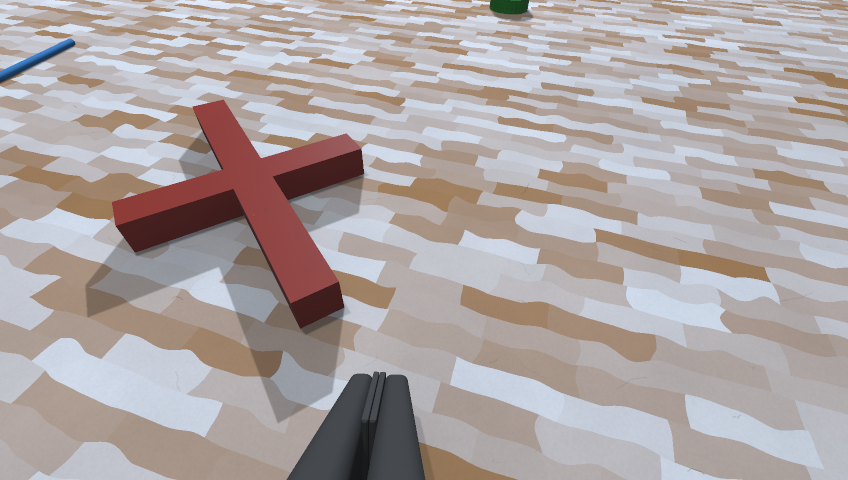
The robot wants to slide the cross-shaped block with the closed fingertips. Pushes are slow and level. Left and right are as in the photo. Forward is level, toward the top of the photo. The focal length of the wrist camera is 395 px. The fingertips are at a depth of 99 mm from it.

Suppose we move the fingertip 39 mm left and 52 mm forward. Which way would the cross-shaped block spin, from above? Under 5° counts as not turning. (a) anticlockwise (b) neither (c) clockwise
b

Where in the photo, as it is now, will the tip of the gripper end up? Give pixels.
(277, 251)

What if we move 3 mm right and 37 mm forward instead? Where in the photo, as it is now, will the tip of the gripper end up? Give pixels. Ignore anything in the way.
(398, 288)

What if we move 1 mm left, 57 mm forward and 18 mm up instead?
(387, 205)

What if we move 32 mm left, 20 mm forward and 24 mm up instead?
(250, 278)
